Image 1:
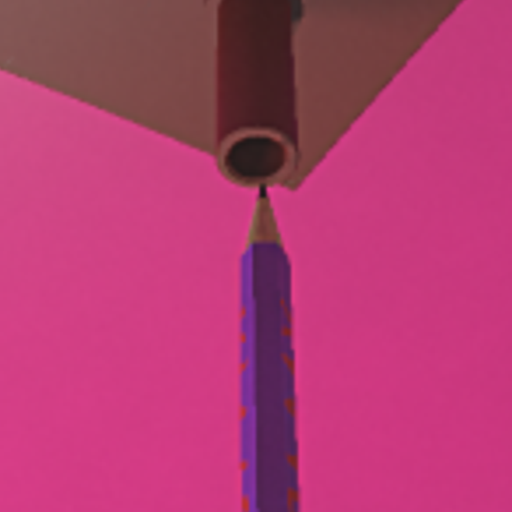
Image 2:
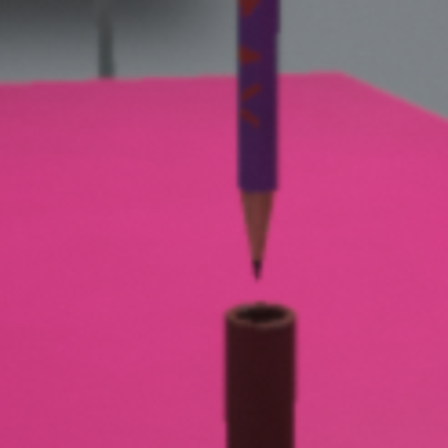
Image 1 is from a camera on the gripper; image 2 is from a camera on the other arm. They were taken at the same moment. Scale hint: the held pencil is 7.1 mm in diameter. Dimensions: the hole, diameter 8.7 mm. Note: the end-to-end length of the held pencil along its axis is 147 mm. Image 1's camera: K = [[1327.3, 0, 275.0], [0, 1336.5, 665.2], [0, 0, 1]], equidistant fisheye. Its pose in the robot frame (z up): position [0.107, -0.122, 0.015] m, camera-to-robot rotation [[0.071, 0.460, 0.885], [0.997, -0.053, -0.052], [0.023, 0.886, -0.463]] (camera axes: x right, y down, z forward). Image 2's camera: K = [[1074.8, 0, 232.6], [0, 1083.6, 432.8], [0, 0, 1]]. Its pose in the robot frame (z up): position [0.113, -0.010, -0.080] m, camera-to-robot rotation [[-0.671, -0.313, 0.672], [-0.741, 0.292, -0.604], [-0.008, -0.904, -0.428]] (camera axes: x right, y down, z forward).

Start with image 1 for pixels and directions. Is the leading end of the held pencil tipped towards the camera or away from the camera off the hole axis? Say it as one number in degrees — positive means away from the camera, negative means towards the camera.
0
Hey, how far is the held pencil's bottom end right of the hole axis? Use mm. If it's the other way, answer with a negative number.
0.7
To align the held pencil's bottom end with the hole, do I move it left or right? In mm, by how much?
Left, 0.7 mm
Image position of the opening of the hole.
x=257, y=159
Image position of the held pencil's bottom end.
x=262, y=185
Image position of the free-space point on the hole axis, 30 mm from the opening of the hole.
x=260, y=303
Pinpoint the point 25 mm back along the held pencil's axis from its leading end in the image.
x=265, y=307
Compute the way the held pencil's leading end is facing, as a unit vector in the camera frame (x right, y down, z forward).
[-0.02, -0.89, 0.46]
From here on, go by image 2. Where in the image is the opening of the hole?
x=260, y=313
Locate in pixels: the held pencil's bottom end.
x=257, y=280
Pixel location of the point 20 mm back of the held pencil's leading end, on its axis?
x=257, y=160
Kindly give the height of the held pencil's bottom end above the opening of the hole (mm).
5.8 mm
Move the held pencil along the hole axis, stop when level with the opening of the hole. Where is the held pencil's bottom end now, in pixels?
x=257, y=313
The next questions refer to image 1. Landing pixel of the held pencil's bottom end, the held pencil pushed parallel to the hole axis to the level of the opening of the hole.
x=262, y=159
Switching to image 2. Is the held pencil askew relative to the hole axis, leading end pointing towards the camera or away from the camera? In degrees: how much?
0°
